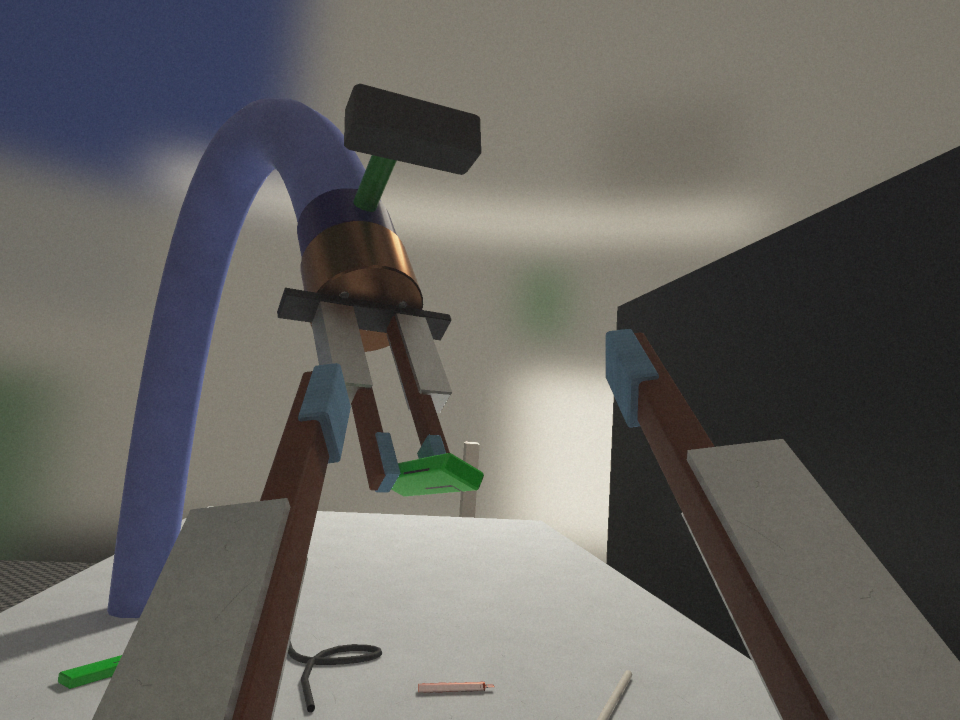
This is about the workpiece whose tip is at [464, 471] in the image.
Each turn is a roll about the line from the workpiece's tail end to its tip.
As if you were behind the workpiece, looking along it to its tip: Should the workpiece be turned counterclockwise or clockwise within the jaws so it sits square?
clockwise
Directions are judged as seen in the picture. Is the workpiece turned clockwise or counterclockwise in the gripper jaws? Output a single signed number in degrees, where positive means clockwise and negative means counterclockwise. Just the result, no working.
26
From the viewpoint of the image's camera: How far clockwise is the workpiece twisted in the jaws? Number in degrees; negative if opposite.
26
